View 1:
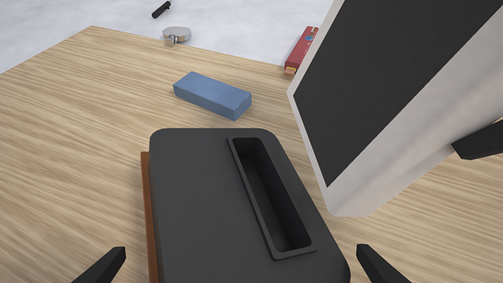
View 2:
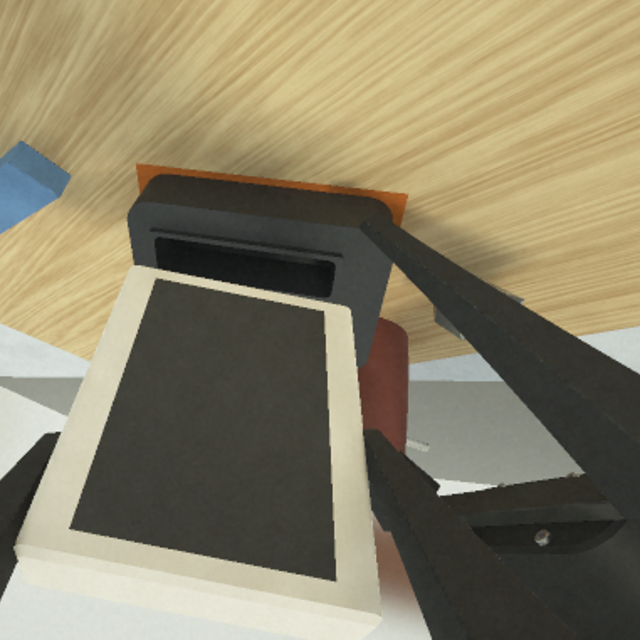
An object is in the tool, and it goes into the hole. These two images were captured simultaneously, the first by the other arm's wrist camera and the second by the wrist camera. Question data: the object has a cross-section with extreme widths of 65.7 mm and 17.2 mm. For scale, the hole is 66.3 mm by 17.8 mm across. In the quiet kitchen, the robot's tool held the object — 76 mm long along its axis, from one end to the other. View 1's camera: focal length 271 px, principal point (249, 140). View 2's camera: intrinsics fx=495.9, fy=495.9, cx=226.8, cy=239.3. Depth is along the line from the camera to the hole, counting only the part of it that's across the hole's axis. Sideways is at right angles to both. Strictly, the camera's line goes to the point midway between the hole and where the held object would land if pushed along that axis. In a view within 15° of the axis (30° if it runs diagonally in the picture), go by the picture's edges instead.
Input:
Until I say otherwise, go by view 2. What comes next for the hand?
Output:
Tilt the object's back end 6° left, pivoting on its leading end. Turn it 9° counterclockwise, as seen from its back end. Shift the object 0.19 cm left and 1.33 cm away from the camera. Then guide it straight in.
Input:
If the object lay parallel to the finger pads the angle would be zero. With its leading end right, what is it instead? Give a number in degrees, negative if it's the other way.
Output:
7
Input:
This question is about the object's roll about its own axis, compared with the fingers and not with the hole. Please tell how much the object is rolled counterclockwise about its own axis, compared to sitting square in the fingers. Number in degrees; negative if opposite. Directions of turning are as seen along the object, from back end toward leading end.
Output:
-9
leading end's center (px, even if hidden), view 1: (320, 145)
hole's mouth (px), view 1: (266, 184)
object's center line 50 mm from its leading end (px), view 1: (403, 36)
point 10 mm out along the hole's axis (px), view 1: (273, 170)
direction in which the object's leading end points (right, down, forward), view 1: [-0.30, 0.65, 0.70]
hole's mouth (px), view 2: (241, 267)
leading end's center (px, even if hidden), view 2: (237, 302)
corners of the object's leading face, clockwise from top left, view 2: (135, 264), (346, 306), (332, 338), (133, 299)
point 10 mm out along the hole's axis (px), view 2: (236, 285)
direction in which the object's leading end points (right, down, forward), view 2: [0.12, -0.61, 0.78]
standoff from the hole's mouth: 3.04 cm
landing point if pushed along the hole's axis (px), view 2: (255, 242)
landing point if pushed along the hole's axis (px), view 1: (292, 189)
